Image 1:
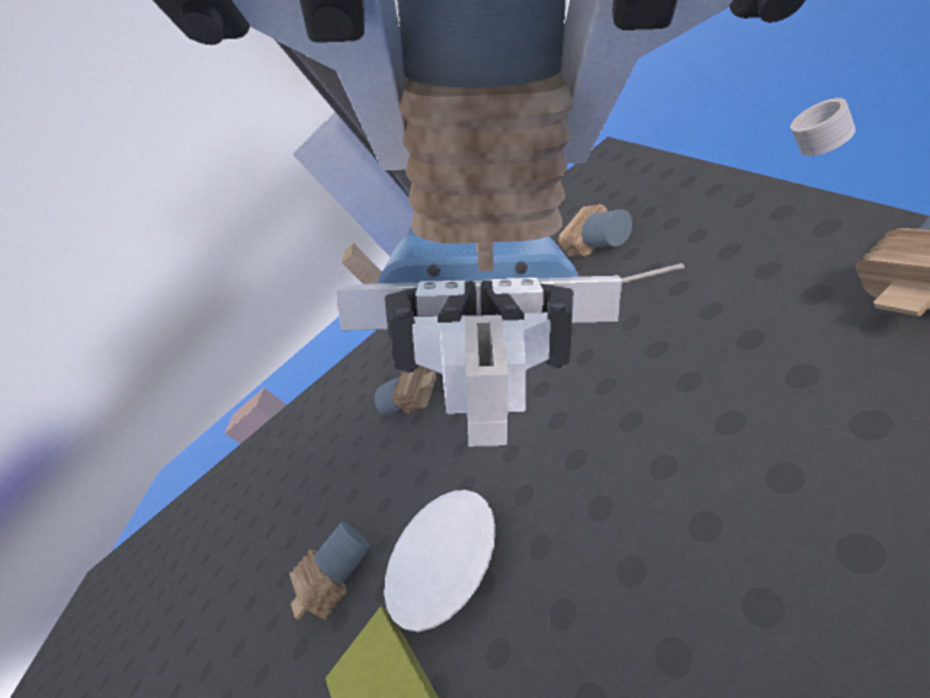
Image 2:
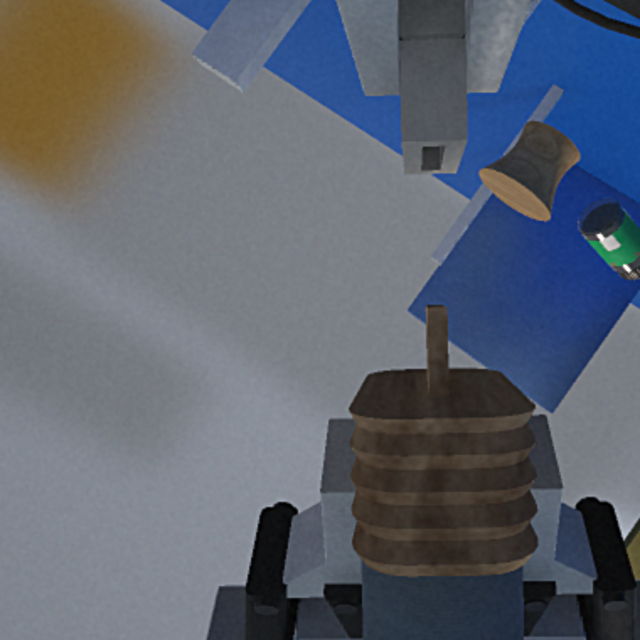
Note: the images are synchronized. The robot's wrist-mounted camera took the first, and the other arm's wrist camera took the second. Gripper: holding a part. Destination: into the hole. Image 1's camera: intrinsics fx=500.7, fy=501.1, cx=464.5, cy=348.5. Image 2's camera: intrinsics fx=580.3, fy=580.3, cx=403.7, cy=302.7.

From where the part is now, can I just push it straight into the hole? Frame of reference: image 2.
Yes. It's lined up and straight, so push it straight in.
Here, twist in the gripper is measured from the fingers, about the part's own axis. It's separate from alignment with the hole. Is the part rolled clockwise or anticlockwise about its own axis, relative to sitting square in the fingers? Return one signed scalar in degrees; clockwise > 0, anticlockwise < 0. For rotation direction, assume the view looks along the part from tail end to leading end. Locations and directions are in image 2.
0
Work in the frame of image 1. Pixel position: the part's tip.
(483, 252)
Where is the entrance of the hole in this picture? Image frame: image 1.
(484, 343)
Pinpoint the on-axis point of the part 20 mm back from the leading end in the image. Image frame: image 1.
(482, 155)
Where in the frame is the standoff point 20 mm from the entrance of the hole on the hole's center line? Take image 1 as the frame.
(484, 269)
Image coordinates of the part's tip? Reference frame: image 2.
(435, 306)
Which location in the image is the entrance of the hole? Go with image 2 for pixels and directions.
(432, 159)
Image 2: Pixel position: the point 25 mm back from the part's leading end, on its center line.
(438, 456)
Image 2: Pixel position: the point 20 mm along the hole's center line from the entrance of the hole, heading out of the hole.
(434, 281)
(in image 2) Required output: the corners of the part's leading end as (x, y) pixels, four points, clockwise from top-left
(425, 305), (441, 304), (446, 307), (427, 307)
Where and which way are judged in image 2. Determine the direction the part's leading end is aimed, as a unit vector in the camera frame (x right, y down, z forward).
[-0.02, -1.00, -0.02]
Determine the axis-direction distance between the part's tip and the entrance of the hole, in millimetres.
24.1
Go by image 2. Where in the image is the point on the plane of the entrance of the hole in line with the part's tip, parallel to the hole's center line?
(432, 159)
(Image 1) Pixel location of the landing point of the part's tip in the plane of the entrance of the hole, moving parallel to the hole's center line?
(484, 343)
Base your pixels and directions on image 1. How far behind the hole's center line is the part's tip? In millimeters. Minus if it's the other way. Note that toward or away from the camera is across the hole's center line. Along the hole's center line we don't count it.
0.0
